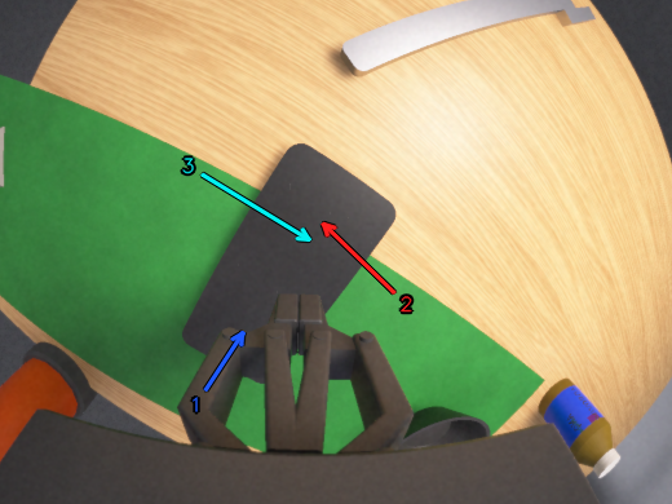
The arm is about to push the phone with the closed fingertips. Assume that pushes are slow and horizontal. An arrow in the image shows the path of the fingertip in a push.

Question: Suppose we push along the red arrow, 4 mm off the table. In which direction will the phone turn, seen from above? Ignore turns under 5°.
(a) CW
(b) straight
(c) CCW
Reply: c
